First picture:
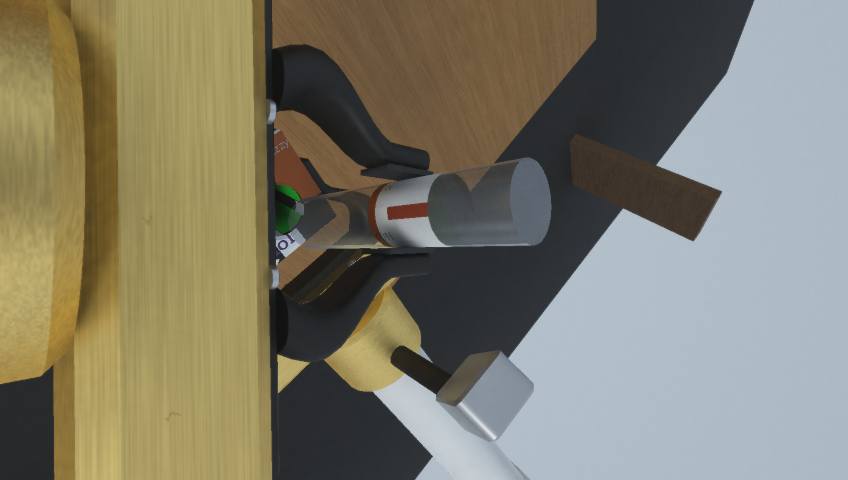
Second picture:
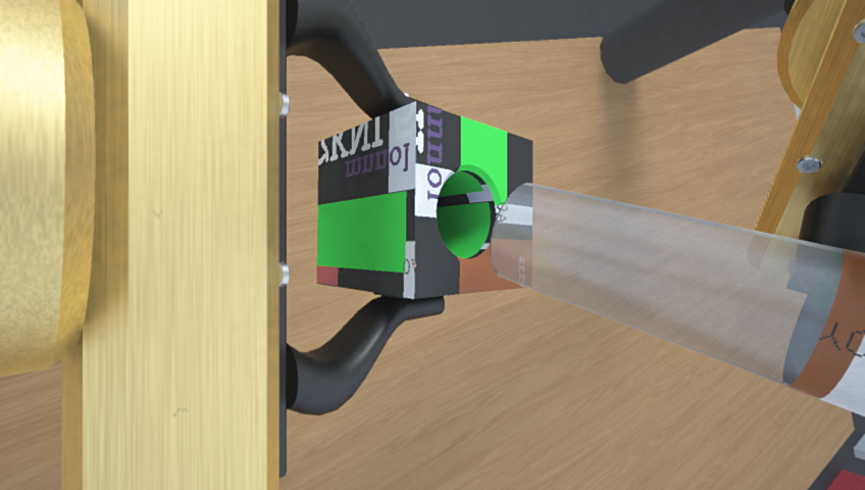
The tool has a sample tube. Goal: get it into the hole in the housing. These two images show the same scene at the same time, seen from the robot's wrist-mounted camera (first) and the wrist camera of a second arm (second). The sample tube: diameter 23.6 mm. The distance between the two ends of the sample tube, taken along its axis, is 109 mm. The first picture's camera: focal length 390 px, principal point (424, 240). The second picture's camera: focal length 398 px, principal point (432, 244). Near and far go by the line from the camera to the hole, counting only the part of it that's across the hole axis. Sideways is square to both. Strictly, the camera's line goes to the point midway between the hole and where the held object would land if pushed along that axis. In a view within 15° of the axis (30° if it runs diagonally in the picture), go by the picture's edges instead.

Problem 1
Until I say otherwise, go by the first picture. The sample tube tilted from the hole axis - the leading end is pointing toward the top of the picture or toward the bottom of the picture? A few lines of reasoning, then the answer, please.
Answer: Leading end at (311, 223)
50 mm back along its center line: (384, 216)
If it were straight, that would be at (370, 258)
The difference has a component of 43.5 px toward the top of the picture
At about 2.71 px/mm, that's 43.5 / 2.71 = 16.1 mm
Its tail end leans asin(16.1 / 50) = 19° that way, so its leading end points toward the bottom of the picture
=> down
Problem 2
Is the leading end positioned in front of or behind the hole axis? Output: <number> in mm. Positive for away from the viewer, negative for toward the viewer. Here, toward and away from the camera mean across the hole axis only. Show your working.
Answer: The first picture: leading end at (311, 223), hole at (279, 211)
The second picture: leading end at (514, 230), hole at (472, 214)
Let g be the gap along the axis, d the offset away from the first picture's camera, and s the offset downward in the first picture
s ≈ -3.1 mm
In the first picture it looks 14.0 mm out along the axis: 0.43 g + 0.9 d + 0.02 s = 14.0
In the second picture it looks 9.8 mm out along the axis: 0.75 g - 0.65 d - 0.15 s = 9.8
Solving: g = 18.4 mm, d = 6.8 mm
=> 6.8
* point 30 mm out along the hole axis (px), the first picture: (306, 228)
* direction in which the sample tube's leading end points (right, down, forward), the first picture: [-0.74, 0.02, 0.67]
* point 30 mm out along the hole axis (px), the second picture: (569, 207)
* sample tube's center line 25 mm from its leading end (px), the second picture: (620, 261)
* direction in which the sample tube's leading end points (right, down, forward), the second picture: [-0.76, -0.28, 0.58]
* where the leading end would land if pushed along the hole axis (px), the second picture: (459, 232)
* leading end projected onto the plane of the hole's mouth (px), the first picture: (294, 213)
